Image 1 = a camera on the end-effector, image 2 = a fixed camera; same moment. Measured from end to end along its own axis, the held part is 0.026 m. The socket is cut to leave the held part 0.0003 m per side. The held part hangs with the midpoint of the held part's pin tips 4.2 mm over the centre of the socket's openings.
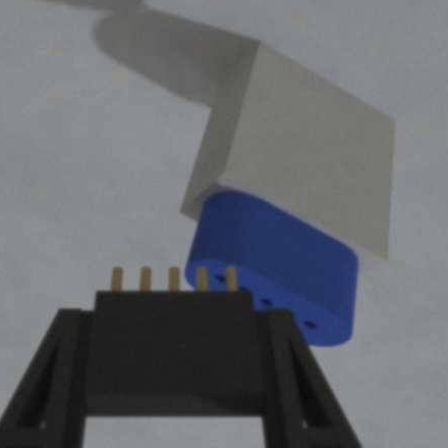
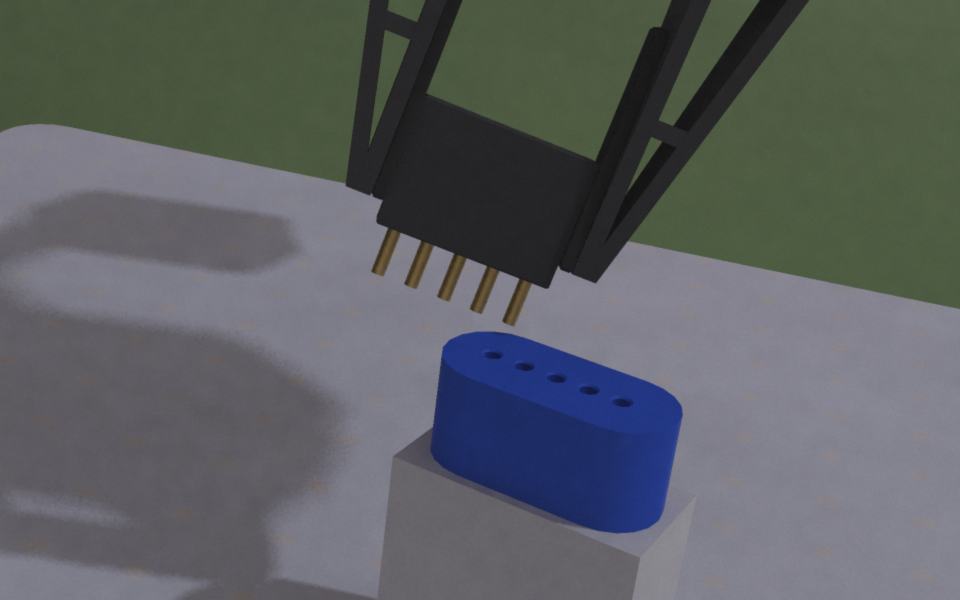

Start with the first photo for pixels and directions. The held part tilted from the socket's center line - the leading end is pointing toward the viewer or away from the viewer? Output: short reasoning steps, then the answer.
If it were straight, the held part would be seen about 62° from end-on
It's seen about 47° from end-on
Its tail end leans 62 - 47 = 15° toward the viewer, so its leading end points away from the viewer
Answer: Away

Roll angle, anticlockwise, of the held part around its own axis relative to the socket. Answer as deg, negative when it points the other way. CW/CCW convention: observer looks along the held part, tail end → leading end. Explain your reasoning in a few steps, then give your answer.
Across its leading end, its midline runs from (112, 270) to (235, 270)
Matched to the socket, that would run from (119, 248) to (226, 291)
So it's rolled about 29° anticlockwise
Answer: 29

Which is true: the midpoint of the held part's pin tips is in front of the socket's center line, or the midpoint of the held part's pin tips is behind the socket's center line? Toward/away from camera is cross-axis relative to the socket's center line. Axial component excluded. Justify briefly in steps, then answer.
The first photo: leading end at (174, 270), socket at (265, 302)
The second photo: leading end at (443, 298), socket at (555, 377)
Let g be the gap along the axis, d the offset away from the first photo's camera, and s the offset to the right in the first photo
s ≈ -17.7 mm
In the first photo it looks -1.7 mm out along the axis: 0.89 g + 0.45 d + 0.03 s = -1.7
In the second photo it looks 8.6 mm out along the axis: 0.89 g - 0.46 d = 8.6
Solving: g = 4.1 mm, d = -10.7 mm
Answer: In front

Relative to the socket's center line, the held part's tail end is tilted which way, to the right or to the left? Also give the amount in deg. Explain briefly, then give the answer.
Leading end at (174, 270)
20 mm back along its center line: (174, 367)
If it were straight, that would be at (141, 380)
The difference has a component of 29.8 px to the right
At about 6.35 px/mm, that's 29.8 / 6.35 = 4.7 mm
Its tail end leans asin(4.7 / 20) = 14° that way, so its leading end points to the left
Answer: Right, 14°

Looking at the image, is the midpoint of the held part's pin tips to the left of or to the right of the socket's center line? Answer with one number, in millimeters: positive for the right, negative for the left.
-17.7
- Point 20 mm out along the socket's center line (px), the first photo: (245, 408)
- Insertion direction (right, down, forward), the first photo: [0.26, -0.69, 0.68]
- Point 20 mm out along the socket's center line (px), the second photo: (576, 245)
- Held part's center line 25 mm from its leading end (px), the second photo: (508, 137)
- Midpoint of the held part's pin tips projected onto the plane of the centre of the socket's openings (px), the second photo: (440, 324)
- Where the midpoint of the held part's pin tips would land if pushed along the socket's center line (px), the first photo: (180, 250)

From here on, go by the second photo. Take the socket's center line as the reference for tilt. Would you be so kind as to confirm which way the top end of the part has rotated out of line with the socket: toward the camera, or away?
Away

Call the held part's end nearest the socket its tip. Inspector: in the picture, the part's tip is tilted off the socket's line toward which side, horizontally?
Left

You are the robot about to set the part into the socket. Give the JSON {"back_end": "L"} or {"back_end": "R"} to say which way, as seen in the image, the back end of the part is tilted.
{"back_end": "R"}
